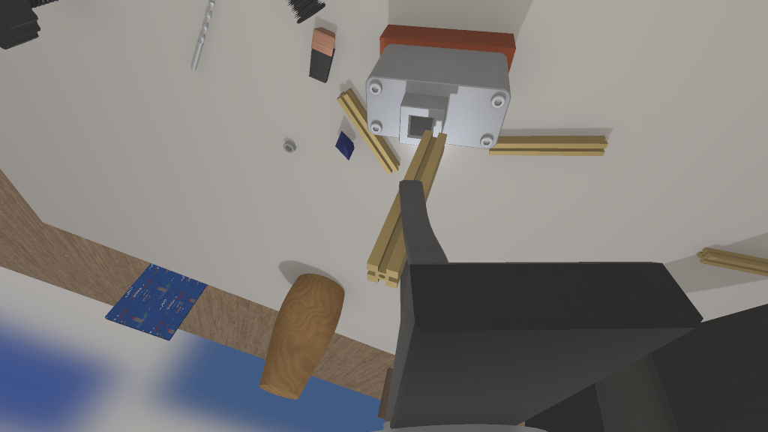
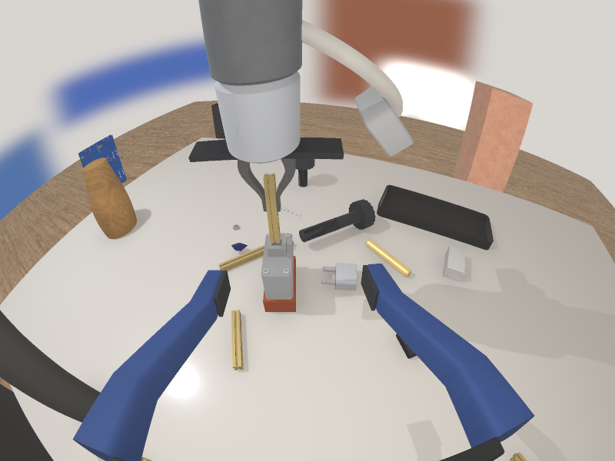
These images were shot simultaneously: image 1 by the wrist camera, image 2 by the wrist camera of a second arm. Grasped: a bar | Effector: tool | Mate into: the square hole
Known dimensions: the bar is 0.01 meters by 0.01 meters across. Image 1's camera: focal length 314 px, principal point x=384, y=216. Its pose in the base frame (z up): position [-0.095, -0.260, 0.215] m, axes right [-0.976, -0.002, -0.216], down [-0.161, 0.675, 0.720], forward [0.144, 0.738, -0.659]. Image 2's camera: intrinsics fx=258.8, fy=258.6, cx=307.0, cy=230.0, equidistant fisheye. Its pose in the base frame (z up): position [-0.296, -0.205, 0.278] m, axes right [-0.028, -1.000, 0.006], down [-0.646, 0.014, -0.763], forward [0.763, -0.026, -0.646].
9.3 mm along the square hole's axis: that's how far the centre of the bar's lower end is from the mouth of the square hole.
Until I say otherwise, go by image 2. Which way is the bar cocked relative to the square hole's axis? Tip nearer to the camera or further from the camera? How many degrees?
Nearer, 6.3°

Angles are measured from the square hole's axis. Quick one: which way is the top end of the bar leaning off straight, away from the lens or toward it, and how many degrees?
Away from the lens, 6.3°

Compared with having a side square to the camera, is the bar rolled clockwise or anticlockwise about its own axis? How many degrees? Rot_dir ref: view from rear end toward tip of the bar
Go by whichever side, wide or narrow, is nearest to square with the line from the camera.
Hard to tell from this view: somewhere between 33.0° clockwise and 6.0° anticlockwise. I'd look again from closer, or from another side.

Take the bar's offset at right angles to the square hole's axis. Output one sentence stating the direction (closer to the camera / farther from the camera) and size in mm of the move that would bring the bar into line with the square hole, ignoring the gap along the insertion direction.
Move it 7.7 mm farther from the camera.

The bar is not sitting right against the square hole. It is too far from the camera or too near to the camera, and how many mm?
Too near to the camera, by 7.7 mm.
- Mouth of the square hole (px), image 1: x=420, y=128
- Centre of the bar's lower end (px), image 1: x=434, y=141
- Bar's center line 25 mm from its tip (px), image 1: x=421, y=175
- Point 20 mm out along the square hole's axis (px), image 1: x=414, y=152
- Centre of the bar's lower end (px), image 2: x=275, y=240
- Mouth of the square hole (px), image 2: x=276, y=241
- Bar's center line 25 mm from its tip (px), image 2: x=273, y=220
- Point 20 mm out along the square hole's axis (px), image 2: x=275, y=228
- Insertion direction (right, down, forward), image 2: [-0.01, 0.76, 0.65]
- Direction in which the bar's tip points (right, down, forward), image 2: [0.02, 0.83, 0.56]
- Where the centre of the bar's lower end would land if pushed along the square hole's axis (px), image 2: x=276, y=246
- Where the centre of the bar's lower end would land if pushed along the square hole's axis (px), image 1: x=436, y=130

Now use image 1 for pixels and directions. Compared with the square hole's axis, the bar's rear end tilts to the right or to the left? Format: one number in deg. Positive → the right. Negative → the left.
-6.1
